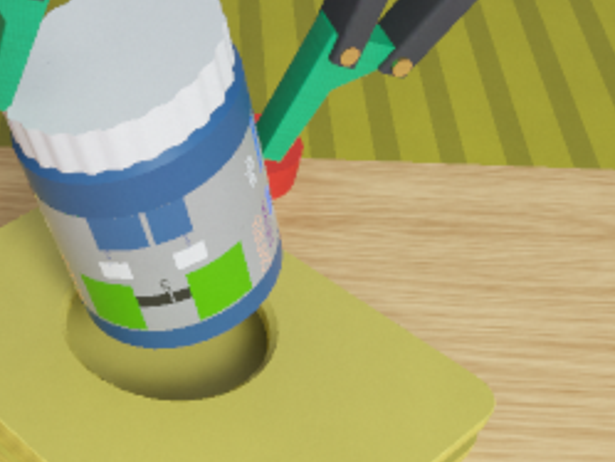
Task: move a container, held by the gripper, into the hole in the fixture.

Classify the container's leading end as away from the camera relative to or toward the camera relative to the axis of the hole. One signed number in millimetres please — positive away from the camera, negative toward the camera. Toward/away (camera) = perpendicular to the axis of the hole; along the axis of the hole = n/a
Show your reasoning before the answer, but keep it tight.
Lower end at [180, 273], hole at [168, 319]
Gap along the axis ≈ 17.0 mm
Pushed straight in, it lands at [172, 314]
Its miss has a component of 5.5 px away from the camera
Scale that way ≈ 2.28 px/mm
Offset = 5.5 / 2.28 = 2.4 mm
So: 2.4
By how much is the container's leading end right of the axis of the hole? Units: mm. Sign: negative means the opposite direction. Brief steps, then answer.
Lower end at [180, 273], hole at [168, 319]
Gap along the axis ≈ 17.0 mm
Pushed straight in, it lands at [172, 314]
Its miss has a component of 3.8 px right
Scale that way ≈ 3.3 px/mm
Offset = 3.8 / 3.3 = 1.2 mm
So: 1.2
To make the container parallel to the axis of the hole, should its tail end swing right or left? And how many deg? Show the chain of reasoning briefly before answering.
Lower end at [180, 273]
50 mm back along its center line: [138, 146]
If it were straight, that would be at [207, 129]
The difference has a component of 64.6 px left
At about 3.89 px/mm, that's 64.6 / 3.89 = 16.6 mm
Its tail end leans asin(16.6 / 50) = 19° that way, so its lower end points right
So: 19° right
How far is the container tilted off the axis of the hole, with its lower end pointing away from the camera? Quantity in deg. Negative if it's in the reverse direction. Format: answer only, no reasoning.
8
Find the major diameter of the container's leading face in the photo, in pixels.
191
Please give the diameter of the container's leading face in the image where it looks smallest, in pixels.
134
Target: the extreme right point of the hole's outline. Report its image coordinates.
[271, 335]
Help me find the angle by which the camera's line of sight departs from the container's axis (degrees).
44
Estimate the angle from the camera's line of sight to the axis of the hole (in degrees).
46
